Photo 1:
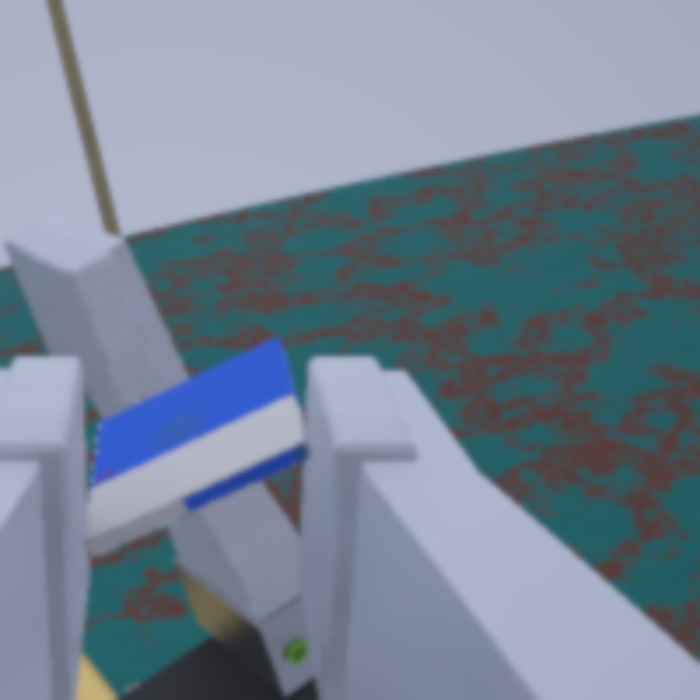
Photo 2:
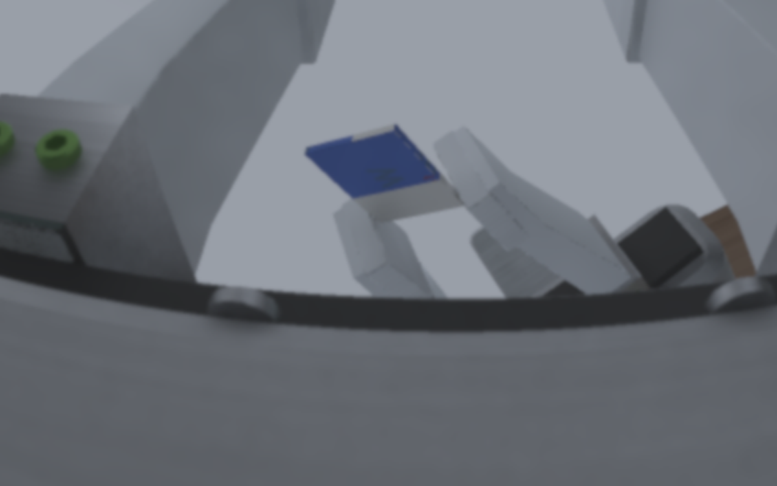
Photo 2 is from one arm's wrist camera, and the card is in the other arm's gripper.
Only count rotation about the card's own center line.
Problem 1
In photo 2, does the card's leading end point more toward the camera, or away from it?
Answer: toward

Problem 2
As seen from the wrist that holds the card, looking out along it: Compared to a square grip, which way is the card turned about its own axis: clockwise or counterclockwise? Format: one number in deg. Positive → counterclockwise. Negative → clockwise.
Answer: +27

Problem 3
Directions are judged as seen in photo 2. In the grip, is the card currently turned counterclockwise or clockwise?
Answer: clockwise
